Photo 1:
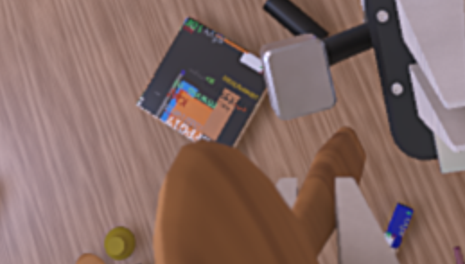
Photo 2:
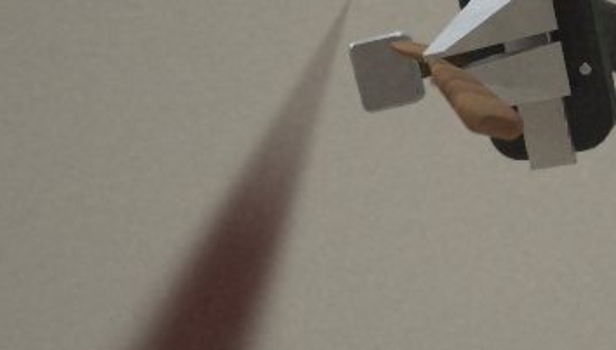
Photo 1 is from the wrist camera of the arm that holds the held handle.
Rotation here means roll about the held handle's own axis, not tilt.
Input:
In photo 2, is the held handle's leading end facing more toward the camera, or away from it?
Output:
Toward
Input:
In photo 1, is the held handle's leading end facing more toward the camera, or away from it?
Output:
Away
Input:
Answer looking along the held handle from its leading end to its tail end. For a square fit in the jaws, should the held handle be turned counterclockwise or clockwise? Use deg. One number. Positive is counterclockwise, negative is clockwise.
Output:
26
